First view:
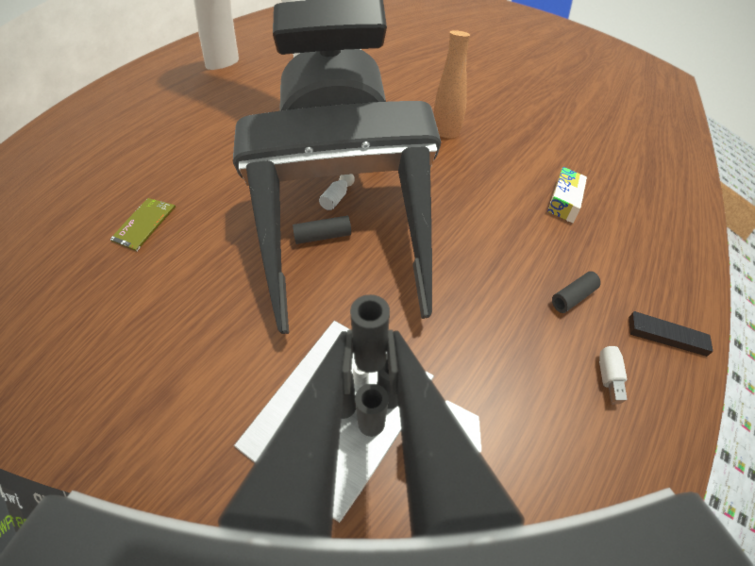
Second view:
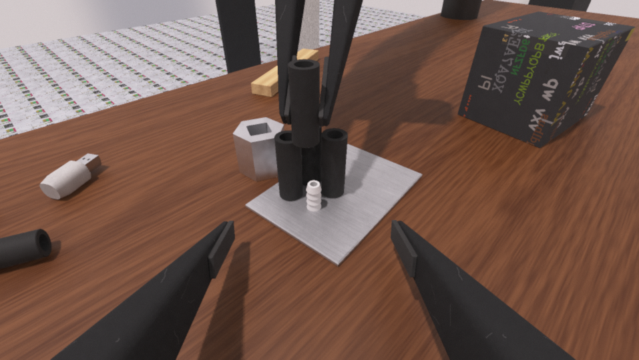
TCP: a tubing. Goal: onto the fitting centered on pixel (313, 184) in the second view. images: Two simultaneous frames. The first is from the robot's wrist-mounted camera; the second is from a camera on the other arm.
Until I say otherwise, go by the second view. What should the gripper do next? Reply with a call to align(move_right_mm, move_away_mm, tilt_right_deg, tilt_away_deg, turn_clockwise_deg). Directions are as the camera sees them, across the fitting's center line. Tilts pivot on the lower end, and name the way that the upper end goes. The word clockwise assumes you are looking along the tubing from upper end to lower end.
align(3.7, -6.2, 0, 0, 0)
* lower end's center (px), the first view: (370, 358)
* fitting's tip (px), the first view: (360, 368)
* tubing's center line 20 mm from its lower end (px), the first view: (370, 336)
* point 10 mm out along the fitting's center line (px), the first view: (360, 359)
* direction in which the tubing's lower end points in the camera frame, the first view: [-0.02, 0.60, 0.80]
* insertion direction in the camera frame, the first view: [-0.02, 0.60, 0.80]
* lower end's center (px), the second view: (305, 141)
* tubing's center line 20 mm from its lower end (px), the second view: (304, 103)
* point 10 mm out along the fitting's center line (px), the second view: (313, 168)
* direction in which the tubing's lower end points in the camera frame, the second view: [0.00, 0.79, 0.61]
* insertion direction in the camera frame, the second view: [-0.01, 0.79, 0.61]
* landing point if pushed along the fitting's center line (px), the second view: (306, 177)
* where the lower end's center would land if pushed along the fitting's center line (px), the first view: (370, 378)
